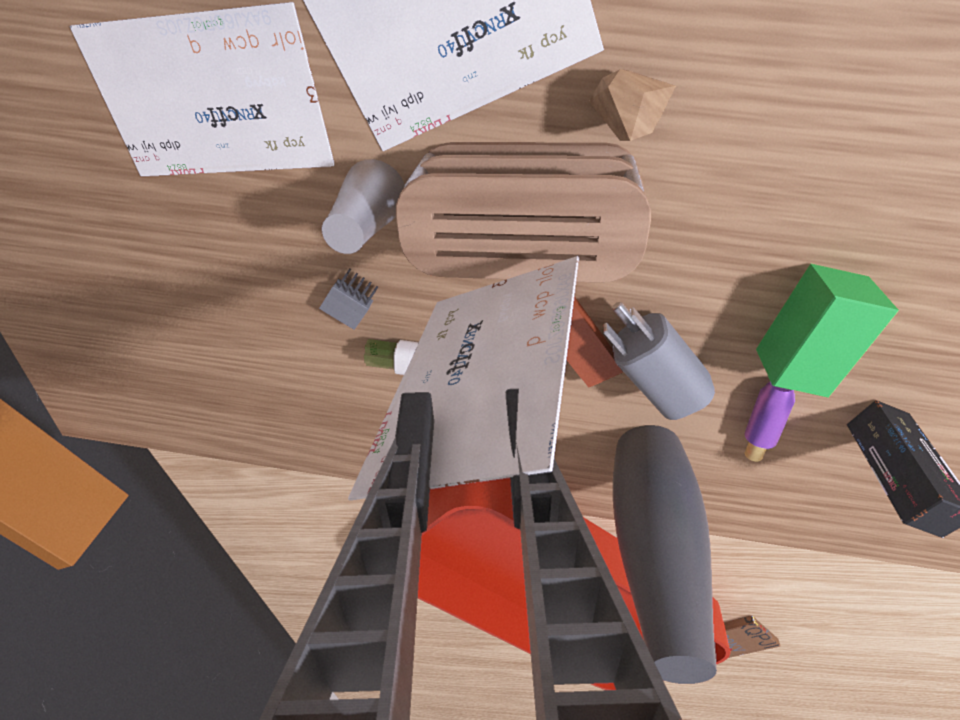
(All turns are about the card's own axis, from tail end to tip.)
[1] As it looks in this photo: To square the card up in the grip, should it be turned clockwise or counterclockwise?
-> Clockwise

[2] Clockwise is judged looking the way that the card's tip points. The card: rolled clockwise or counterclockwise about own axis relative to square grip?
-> Counterclockwise

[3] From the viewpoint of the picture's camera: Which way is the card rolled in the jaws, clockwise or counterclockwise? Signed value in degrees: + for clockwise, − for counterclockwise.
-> -25

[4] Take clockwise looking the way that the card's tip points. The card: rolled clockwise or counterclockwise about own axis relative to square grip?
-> Counterclockwise
